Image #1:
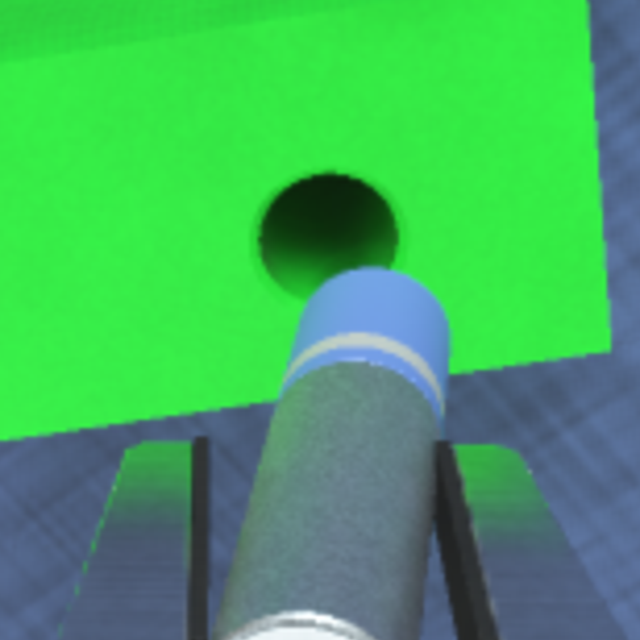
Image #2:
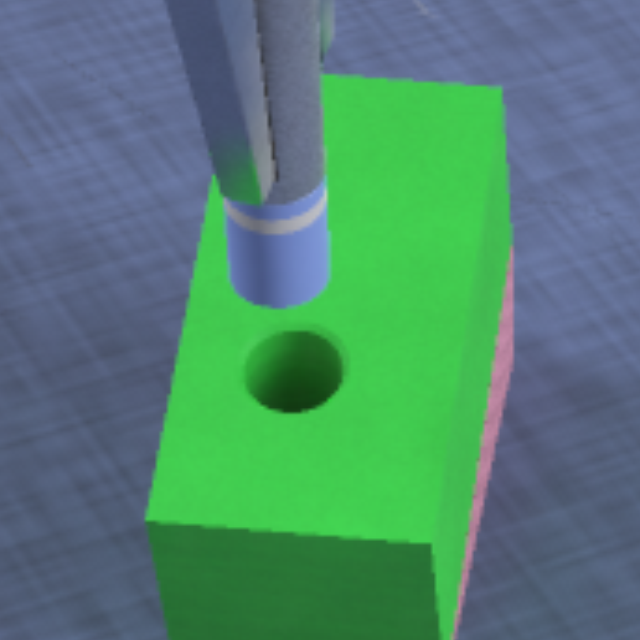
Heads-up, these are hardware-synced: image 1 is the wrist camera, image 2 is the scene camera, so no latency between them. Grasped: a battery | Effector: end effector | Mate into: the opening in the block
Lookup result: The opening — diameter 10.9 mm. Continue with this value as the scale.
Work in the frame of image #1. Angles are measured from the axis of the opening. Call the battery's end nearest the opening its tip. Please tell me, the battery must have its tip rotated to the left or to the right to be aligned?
To the left.

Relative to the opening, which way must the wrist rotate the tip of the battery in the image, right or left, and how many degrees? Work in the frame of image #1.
Left, 9 degrees

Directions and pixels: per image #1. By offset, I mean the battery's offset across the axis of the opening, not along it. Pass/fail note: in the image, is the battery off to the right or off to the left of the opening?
Off to the right

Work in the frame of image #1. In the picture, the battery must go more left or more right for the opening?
More left
